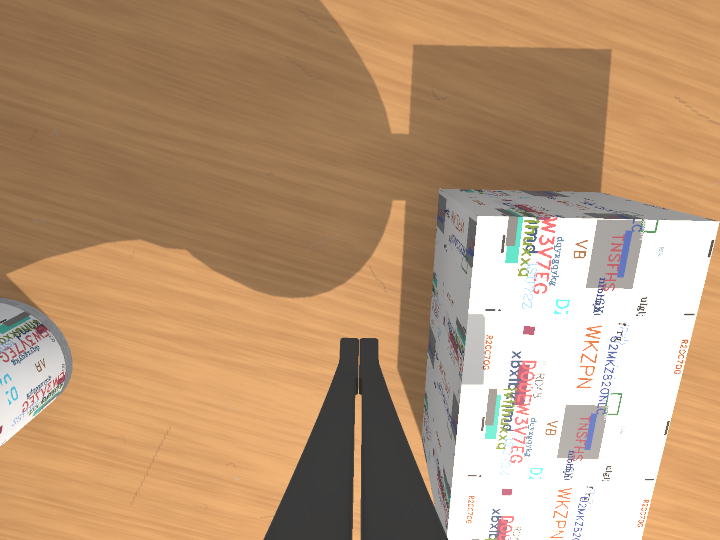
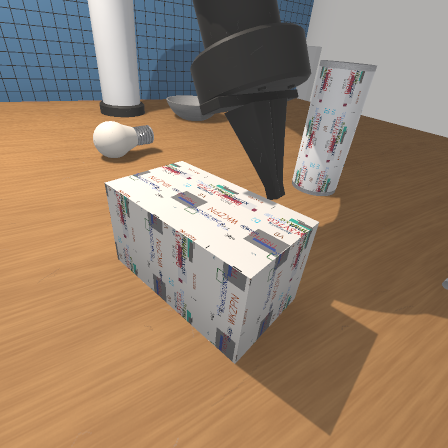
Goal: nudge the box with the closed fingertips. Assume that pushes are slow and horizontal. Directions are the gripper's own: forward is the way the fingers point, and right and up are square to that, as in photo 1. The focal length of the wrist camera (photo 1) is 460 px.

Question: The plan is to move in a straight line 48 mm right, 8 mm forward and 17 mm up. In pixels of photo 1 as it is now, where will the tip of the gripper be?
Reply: [519, 292]

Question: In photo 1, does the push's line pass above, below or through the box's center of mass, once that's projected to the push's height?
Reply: Above it

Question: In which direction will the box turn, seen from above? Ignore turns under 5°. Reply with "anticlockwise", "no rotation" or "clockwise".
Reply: clockwise

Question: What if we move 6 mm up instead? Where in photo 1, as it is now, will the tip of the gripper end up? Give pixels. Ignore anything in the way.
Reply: [359, 333]

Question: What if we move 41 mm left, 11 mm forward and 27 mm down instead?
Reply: [247, 367]

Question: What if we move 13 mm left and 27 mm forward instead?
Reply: [324, 285]
